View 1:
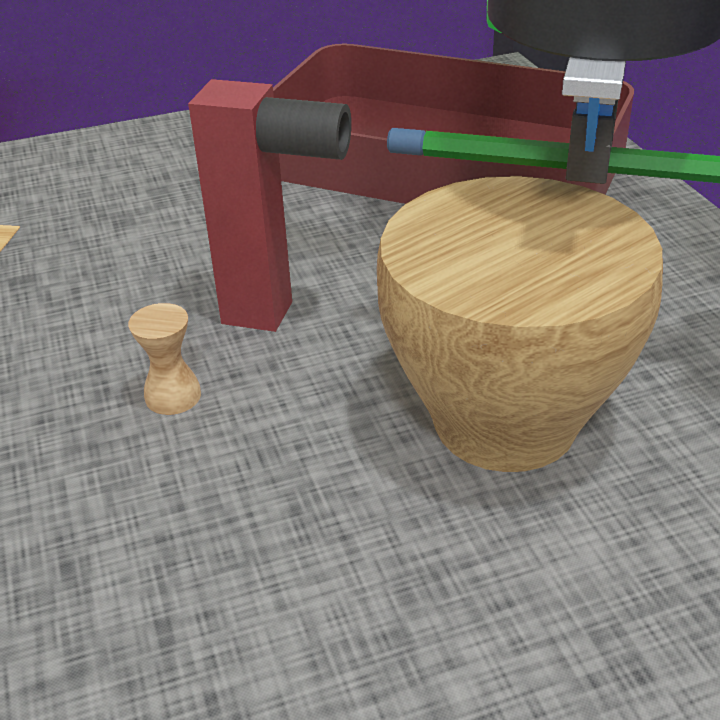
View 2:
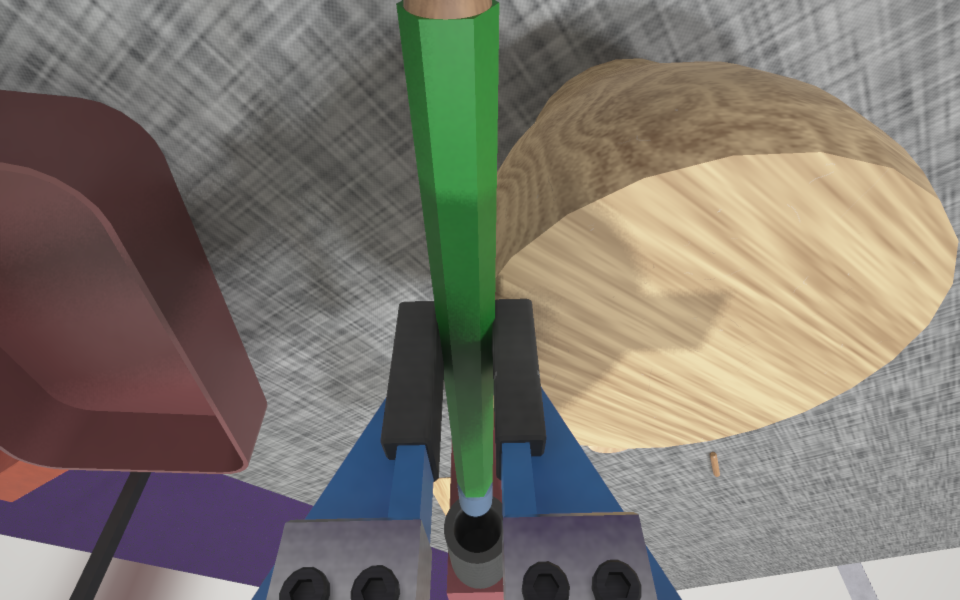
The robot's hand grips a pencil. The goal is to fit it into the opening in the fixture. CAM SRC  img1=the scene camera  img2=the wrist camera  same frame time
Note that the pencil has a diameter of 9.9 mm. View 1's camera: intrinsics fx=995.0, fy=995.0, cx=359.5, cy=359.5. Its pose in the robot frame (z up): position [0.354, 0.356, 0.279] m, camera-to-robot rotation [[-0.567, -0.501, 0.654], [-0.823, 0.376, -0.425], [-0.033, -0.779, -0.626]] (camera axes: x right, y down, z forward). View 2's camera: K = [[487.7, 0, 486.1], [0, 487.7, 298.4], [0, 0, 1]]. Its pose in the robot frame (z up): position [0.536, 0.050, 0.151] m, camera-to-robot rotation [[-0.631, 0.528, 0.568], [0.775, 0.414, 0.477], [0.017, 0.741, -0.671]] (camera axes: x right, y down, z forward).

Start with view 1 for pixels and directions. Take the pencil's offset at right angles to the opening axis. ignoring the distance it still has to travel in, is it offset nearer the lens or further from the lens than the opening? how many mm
further from the lens, 0.7 mm
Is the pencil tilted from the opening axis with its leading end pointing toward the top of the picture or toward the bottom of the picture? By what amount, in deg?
0°
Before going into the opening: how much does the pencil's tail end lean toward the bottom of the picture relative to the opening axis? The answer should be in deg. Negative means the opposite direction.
0
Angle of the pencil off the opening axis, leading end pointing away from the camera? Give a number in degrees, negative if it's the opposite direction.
1
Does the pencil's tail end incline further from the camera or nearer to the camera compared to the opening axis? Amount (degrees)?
1° nearer
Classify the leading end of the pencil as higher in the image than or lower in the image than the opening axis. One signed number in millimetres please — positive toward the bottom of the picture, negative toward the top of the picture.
1.5
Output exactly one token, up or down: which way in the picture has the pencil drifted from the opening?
down
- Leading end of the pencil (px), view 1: (389,140)
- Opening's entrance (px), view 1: (344,132)
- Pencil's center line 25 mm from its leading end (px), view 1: (450,145)
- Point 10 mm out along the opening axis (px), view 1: (367,134)
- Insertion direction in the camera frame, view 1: [-0.96, -0.14, 0.23]
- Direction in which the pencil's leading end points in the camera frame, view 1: [-0.96, -0.14, 0.24]
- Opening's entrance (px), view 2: (477,526)
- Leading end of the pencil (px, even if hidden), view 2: (475,500)
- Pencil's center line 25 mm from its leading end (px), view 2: (474,466)
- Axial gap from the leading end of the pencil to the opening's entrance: 19.0 mm
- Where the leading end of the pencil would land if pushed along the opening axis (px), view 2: (477,521)
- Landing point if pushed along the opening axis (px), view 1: (344,135)
